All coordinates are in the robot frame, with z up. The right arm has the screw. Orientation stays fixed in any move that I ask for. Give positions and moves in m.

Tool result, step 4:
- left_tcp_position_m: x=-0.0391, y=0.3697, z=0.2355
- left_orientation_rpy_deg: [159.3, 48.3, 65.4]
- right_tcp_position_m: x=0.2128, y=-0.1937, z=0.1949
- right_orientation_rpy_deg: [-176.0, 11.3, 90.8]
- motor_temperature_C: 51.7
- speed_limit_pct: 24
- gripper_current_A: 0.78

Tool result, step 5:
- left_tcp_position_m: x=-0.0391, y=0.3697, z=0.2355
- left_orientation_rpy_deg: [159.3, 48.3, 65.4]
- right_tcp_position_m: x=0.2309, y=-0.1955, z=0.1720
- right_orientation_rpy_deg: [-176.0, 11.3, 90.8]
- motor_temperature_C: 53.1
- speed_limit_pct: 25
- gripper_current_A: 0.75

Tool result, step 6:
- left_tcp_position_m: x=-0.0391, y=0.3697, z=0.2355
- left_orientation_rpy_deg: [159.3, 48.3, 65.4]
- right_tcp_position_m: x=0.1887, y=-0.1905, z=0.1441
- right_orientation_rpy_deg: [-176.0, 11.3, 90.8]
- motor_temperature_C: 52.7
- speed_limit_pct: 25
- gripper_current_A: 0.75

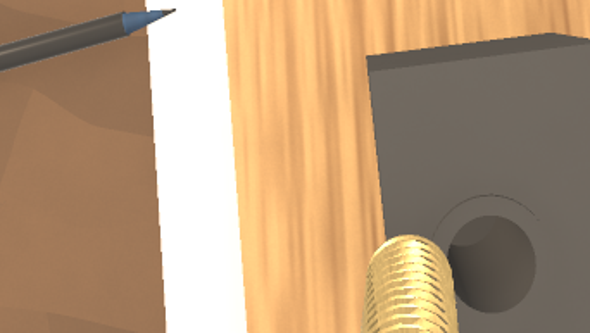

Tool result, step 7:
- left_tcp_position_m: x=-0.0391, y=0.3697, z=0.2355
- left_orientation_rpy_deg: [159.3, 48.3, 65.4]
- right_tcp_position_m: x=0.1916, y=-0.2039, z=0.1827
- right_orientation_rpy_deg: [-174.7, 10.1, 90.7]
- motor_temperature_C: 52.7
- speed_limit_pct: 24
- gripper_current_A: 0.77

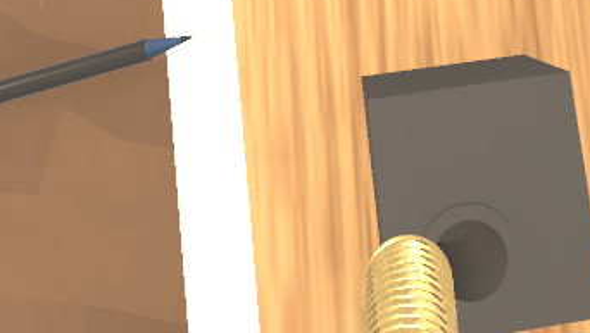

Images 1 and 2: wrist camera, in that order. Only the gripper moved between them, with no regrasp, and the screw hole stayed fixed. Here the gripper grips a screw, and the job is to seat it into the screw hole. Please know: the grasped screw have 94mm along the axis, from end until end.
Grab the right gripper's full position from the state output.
x=0.1916, y=-0.2039, z=0.1827
